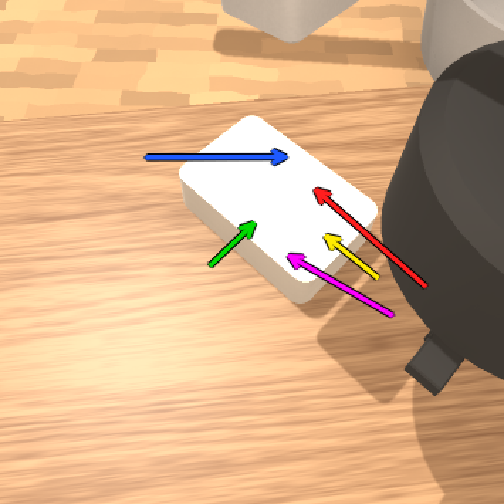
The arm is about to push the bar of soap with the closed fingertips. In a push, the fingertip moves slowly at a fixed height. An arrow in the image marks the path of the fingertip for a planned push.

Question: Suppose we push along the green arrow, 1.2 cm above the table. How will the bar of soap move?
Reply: It slides along with almost no turn.
